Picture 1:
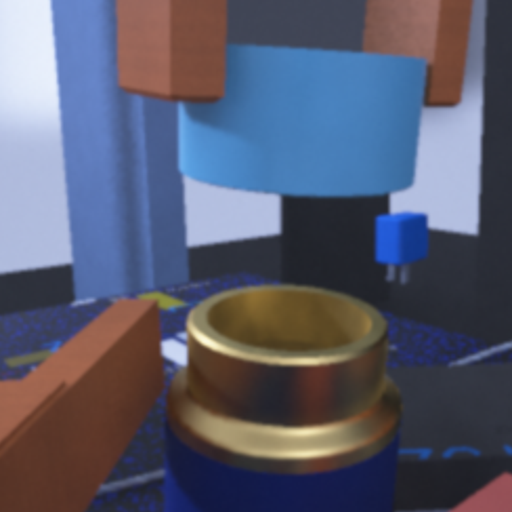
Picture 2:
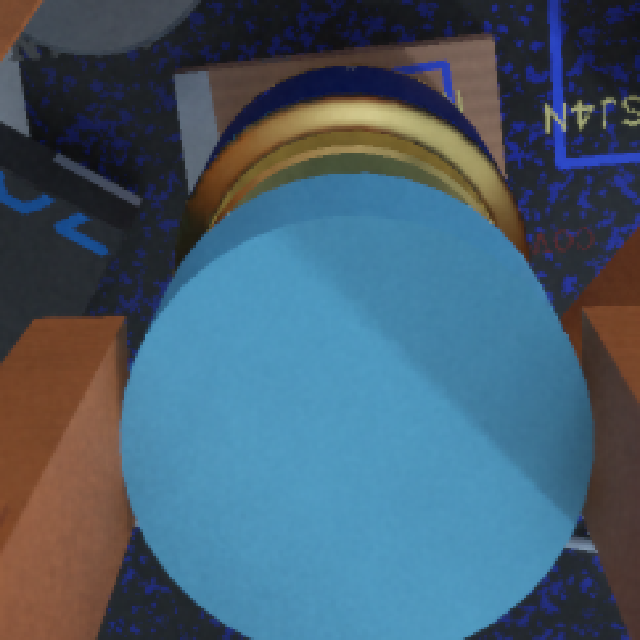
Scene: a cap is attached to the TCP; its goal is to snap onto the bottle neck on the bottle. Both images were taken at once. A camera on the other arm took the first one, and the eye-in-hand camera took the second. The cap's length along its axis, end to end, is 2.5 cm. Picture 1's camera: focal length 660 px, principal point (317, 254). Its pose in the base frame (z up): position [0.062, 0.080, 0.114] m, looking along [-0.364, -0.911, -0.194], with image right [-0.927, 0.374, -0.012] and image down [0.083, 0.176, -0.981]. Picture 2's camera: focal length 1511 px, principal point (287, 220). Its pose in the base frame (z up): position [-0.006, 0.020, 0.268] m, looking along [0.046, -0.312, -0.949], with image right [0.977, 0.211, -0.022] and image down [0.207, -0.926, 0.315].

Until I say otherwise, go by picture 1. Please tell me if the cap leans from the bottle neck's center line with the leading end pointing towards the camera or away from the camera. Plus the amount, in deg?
0°
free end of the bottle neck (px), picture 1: (289, 316)
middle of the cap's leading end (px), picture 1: (297, 173)
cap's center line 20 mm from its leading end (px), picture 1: (303, 75)
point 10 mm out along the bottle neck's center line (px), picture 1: (291, 274)
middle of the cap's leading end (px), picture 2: (353, 373)
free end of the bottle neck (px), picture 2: (352, 304)
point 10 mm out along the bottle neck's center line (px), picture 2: (352, 324)
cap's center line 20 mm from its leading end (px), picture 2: (355, 431)
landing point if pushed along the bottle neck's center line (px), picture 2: (352, 303)
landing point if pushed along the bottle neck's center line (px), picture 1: (289, 317)
